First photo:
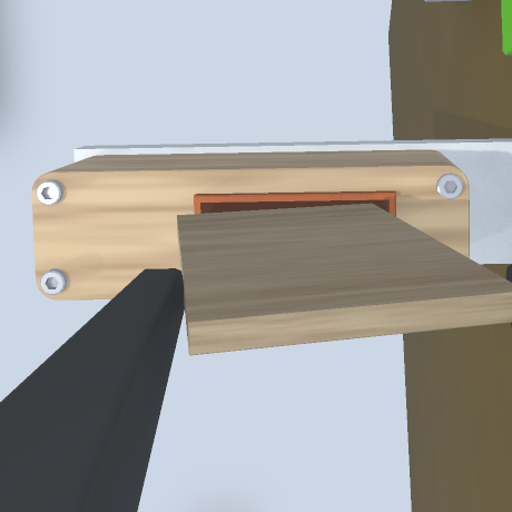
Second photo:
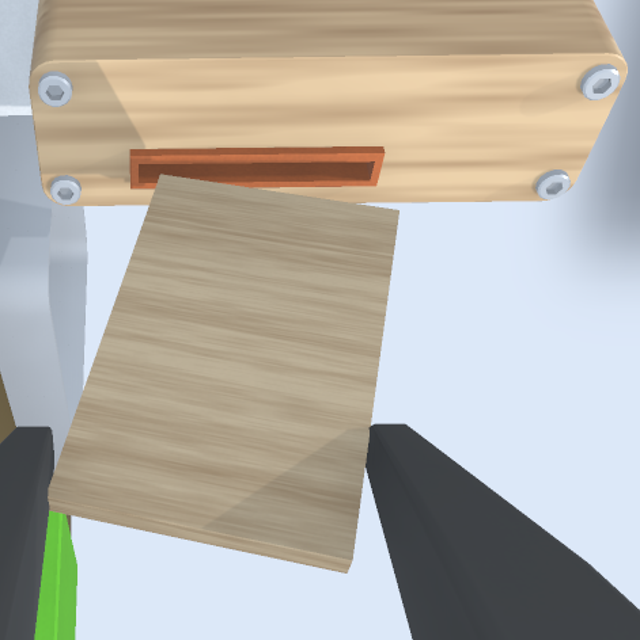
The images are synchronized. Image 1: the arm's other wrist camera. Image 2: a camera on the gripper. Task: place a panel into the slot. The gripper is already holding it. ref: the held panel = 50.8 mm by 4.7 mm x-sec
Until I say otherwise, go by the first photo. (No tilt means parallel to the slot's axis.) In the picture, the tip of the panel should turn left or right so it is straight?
right

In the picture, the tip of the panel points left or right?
left

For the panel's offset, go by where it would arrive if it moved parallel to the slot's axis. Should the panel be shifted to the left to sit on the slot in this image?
No

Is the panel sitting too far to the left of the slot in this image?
Yes

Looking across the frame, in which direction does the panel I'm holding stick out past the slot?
To the left.
